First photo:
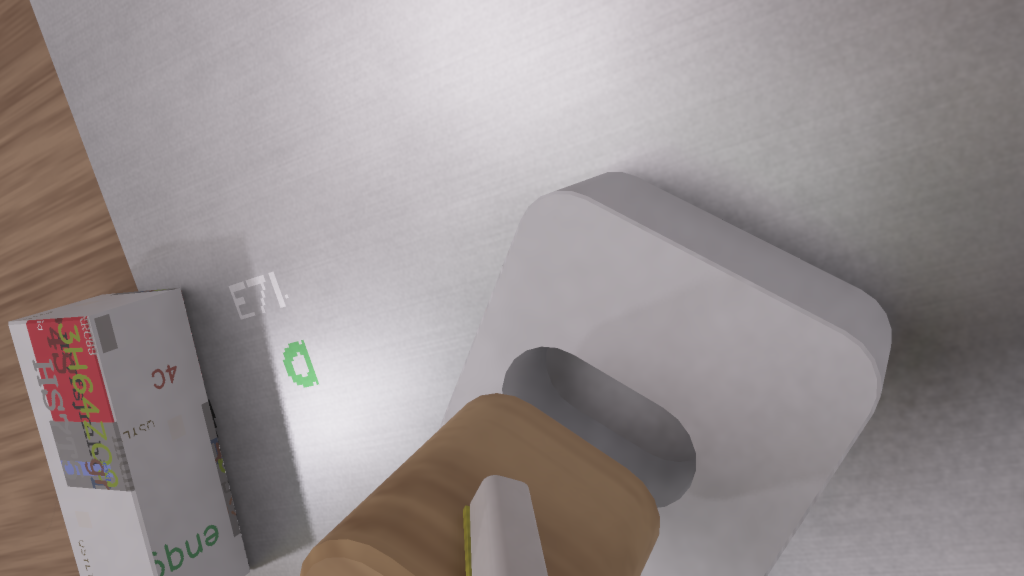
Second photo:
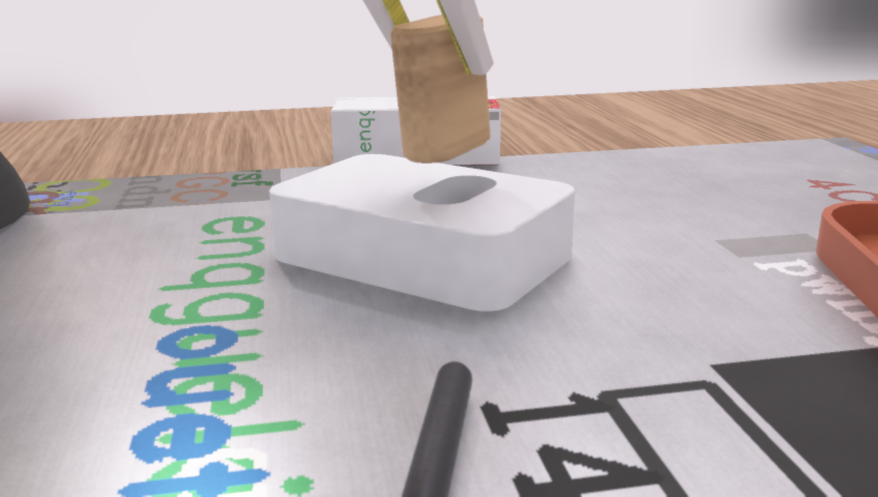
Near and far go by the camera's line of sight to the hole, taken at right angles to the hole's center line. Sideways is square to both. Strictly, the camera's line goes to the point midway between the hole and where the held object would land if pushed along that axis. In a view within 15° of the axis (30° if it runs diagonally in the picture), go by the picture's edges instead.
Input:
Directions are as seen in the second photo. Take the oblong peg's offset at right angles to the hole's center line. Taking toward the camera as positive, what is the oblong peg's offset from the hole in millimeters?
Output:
-1.4 mm

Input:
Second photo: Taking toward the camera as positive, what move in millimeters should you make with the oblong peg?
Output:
1.4 mm

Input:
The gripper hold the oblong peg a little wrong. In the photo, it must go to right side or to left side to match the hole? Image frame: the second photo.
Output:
Right side

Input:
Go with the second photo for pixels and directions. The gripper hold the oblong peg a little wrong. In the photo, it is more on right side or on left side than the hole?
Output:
Left side

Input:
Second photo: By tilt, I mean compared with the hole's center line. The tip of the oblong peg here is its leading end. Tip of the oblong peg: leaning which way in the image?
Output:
Right

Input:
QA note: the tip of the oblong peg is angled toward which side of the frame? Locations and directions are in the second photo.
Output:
Right
